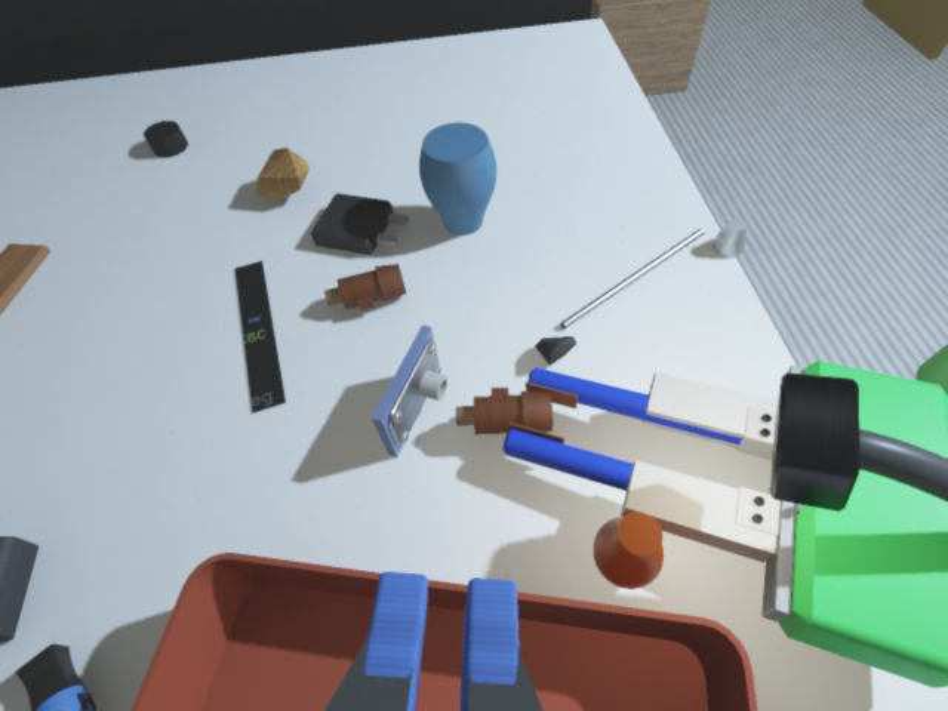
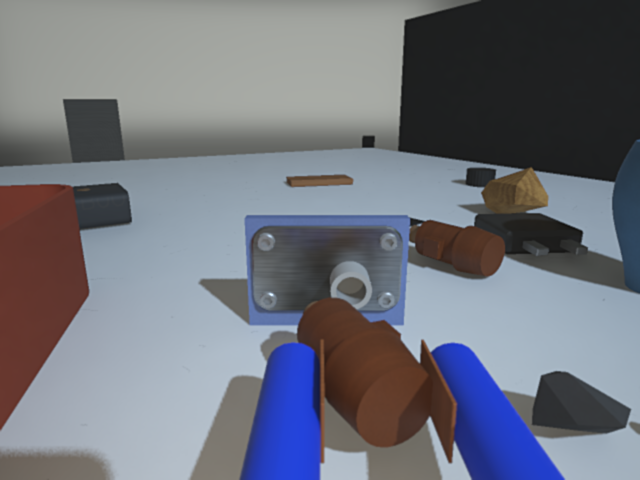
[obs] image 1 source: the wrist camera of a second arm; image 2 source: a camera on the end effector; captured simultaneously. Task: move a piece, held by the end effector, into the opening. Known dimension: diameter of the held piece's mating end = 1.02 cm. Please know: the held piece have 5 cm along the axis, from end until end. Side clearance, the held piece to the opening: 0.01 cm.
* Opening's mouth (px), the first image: (442, 388)
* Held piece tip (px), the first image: (456, 416)
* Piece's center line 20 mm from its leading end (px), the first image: (494, 414)
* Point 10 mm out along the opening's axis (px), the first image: (459, 393)
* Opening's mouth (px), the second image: (351, 291)
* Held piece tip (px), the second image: (316, 315)
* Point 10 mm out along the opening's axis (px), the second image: (353, 303)
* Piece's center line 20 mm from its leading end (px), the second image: (342, 344)
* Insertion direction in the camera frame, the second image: [0.00, -0.29, 0.96]
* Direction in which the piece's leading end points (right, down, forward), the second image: [-0.37, -0.26, 0.89]
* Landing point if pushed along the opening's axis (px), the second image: (316, 298)
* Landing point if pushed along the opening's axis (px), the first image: (434, 409)
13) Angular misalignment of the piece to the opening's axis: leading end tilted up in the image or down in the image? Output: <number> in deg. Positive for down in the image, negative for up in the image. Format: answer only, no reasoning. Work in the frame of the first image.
19
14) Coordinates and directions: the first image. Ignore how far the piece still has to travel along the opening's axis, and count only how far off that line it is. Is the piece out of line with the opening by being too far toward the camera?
Yes
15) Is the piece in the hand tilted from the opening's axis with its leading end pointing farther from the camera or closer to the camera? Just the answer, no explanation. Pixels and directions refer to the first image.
Closer
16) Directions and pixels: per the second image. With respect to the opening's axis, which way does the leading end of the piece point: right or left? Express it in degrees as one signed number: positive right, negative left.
-21
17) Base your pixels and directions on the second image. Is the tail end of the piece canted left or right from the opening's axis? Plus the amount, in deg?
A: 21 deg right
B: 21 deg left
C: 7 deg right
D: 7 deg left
A
